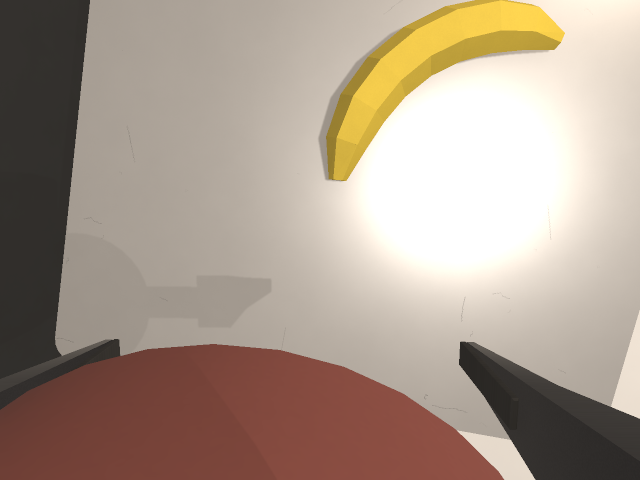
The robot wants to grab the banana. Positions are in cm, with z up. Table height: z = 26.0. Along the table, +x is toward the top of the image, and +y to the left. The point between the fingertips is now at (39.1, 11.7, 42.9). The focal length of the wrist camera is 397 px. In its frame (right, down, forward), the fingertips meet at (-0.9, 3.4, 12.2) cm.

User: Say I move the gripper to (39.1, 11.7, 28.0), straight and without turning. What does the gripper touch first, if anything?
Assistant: Nothing

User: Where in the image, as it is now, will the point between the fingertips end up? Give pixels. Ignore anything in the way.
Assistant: (307, 262)

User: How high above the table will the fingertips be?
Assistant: 2.0 cm

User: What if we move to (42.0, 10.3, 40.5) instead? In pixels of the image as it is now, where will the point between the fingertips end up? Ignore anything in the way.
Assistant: (331, 245)

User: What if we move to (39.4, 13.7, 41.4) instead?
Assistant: (235, 324)

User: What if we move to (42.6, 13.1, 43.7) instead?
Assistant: (234, 240)

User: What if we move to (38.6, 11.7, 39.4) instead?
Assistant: (296, 328)

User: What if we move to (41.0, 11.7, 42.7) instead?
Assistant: (289, 290)

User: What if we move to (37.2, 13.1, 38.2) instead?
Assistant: (266, 347)

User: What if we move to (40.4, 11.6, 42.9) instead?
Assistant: (292, 309)
